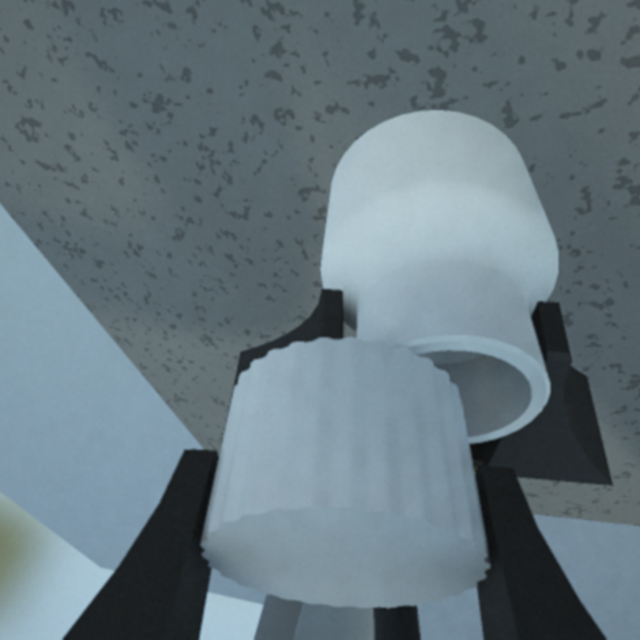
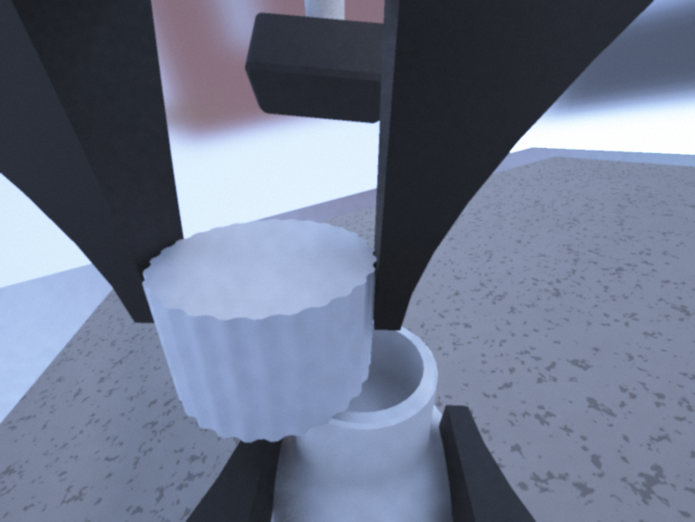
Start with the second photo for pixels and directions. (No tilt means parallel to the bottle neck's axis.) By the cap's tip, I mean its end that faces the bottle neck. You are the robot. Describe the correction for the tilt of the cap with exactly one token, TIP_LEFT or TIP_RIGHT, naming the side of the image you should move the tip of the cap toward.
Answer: TIP_RIGHT

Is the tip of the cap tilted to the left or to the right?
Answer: The tip is tilted to the left.

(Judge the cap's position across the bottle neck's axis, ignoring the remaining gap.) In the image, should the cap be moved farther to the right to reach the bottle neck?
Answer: Yes

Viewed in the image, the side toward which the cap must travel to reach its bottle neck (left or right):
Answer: Right

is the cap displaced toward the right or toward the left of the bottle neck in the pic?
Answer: toward the left
